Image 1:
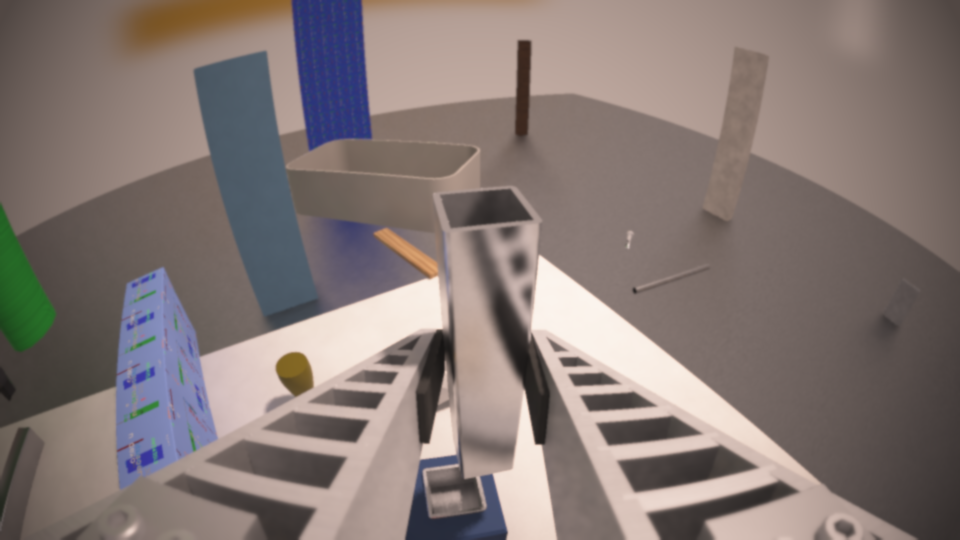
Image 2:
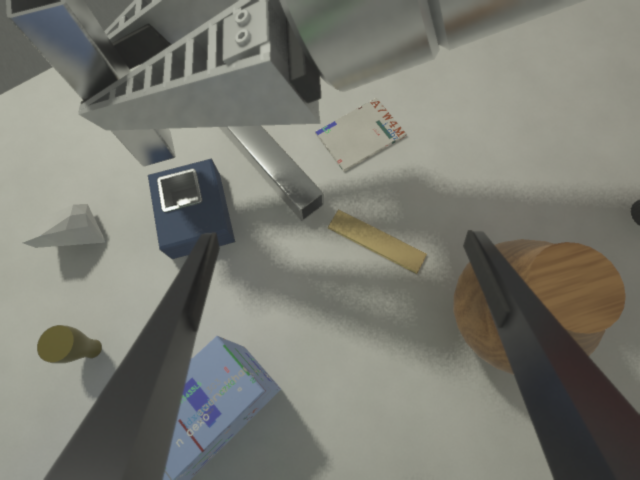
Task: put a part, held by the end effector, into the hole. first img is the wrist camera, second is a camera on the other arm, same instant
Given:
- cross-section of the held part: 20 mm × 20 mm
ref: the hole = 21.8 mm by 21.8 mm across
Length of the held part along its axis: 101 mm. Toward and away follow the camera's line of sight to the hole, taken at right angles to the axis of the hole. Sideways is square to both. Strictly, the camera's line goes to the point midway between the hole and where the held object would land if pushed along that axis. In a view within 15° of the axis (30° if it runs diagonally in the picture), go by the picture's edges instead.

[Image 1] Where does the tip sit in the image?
[482, 452]

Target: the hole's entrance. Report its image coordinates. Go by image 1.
[453, 488]

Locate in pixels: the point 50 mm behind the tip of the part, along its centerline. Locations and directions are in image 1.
[483, 368]

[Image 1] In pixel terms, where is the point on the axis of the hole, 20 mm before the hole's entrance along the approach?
[450, 469]

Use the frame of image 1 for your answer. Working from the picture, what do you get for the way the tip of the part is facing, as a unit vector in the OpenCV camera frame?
[0.00, 0.83, 0.56]

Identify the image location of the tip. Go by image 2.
[156, 148]

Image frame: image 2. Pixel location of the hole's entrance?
[179, 189]

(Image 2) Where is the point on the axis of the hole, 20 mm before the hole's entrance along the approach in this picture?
[167, 174]

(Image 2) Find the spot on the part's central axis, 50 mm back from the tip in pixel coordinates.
[111, 89]

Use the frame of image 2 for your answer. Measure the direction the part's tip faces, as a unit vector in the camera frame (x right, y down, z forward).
[0.04, 0.33, 0.94]

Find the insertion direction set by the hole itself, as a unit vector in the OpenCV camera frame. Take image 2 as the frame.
[0.03, 0.33, 0.94]

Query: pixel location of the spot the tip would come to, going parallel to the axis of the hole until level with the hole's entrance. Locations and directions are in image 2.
[174, 172]

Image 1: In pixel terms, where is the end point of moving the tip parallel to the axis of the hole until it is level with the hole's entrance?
[482, 482]

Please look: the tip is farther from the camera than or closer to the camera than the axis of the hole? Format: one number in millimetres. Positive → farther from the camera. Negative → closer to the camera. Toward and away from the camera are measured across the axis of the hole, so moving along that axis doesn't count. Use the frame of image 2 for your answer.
12.2

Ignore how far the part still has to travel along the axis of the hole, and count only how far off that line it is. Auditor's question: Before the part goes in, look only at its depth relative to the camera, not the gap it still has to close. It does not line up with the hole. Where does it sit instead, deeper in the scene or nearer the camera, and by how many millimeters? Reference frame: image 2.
Deeper in the scene, 12.2 mm

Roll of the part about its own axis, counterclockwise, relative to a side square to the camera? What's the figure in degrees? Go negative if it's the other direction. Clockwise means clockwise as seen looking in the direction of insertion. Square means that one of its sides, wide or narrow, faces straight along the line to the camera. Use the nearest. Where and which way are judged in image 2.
-22

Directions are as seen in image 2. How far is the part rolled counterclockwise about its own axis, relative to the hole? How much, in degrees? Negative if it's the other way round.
1

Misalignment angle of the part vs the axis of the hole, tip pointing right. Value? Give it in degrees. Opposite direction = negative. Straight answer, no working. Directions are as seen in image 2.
1

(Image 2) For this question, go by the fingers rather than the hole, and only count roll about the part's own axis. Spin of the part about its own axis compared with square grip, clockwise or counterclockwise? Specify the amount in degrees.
Counterclockwise, 13 deg

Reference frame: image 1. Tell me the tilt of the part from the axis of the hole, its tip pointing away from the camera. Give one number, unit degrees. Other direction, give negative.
-1
